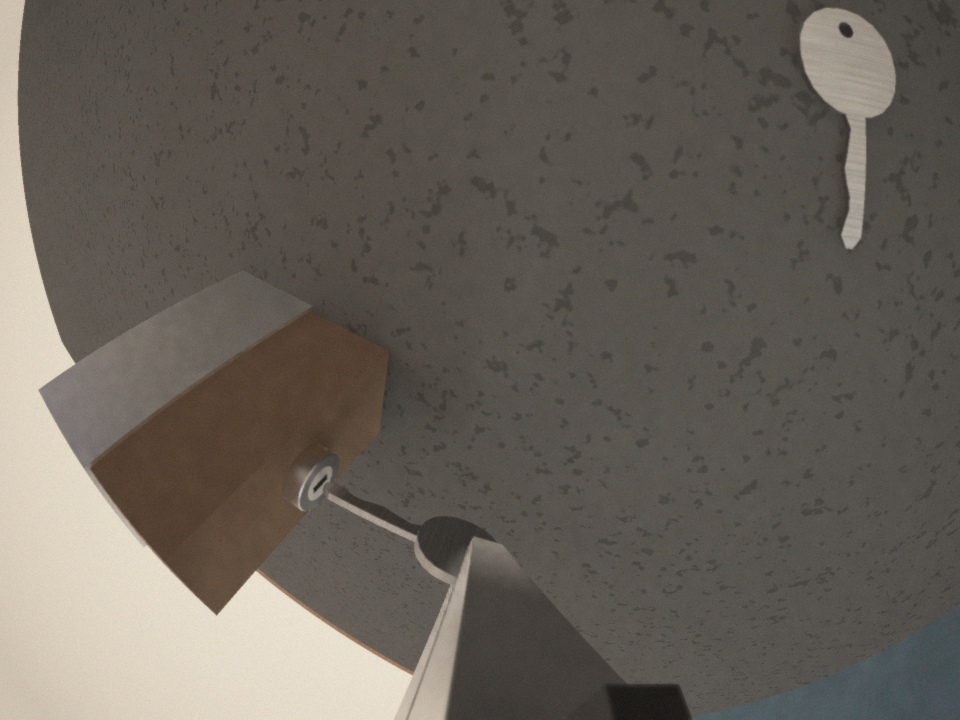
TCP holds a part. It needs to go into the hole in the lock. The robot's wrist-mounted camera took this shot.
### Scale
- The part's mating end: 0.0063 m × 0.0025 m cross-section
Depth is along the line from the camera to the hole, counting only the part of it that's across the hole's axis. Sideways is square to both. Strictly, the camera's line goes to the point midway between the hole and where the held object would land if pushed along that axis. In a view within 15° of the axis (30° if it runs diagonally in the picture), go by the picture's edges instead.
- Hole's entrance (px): (320, 483)
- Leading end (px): (324, 486)
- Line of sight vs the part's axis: 74 degrees
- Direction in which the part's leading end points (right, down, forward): [-0.92, -0.39, 0.06]
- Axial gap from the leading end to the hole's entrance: 1.8 mm
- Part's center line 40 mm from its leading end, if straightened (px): (439, 554)
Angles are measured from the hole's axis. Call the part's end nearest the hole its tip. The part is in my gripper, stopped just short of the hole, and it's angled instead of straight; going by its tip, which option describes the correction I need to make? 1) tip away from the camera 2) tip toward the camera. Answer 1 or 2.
1
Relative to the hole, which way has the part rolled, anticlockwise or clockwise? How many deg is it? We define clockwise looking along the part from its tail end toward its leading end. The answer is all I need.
Clockwise, 22 degrees
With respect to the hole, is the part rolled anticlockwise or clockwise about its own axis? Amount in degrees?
Clockwise, 22 degrees
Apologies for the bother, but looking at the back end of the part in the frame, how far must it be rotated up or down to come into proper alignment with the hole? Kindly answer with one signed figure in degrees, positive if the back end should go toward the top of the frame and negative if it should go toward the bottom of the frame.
-5°
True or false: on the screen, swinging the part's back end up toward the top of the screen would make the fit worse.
True
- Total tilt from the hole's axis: 7 degrees
